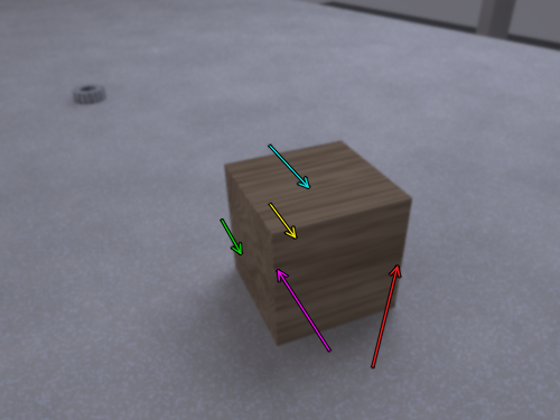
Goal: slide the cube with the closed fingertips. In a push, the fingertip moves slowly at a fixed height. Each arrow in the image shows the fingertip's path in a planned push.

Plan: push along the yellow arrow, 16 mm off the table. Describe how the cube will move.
It slides along with almost no turn.
